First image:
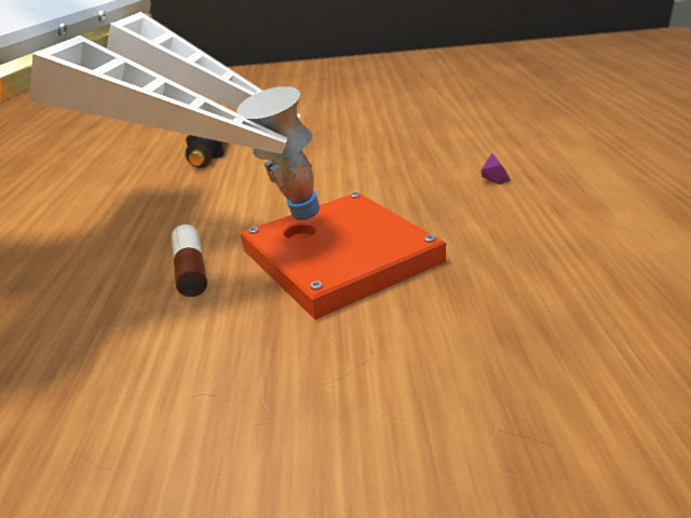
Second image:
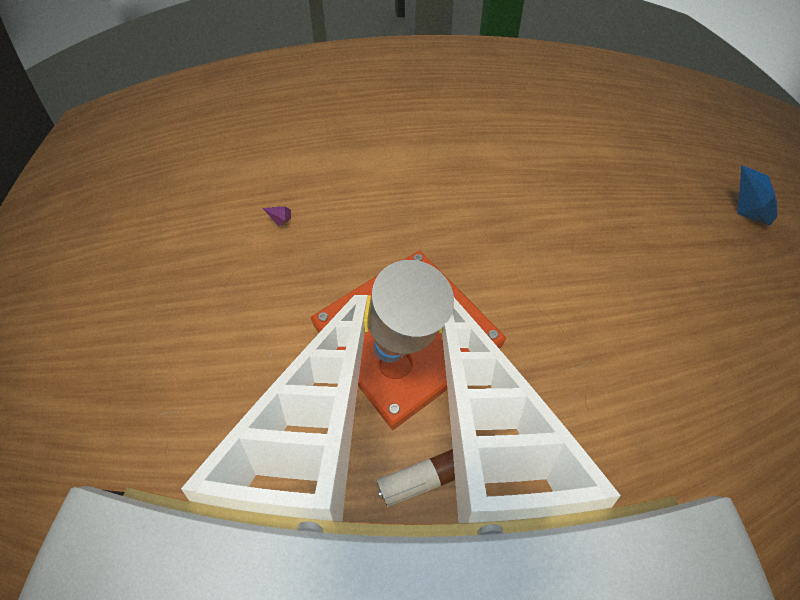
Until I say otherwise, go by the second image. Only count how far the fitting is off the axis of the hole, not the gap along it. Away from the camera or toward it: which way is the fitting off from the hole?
away
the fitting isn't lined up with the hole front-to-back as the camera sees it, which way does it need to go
forward, toward the camera
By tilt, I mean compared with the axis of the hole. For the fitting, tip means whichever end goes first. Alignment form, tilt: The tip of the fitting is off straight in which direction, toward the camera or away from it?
The tip is off straight by 8.7° away from the camera.
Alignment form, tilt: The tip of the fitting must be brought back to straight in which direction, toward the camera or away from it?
The tip must be brought back 8.7° toward the camera.
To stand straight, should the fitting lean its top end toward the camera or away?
away
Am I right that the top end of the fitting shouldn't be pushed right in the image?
Yes
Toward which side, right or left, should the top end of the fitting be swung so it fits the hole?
left
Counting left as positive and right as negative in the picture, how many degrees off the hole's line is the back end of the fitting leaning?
-9.3°
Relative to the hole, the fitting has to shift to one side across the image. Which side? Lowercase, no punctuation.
right
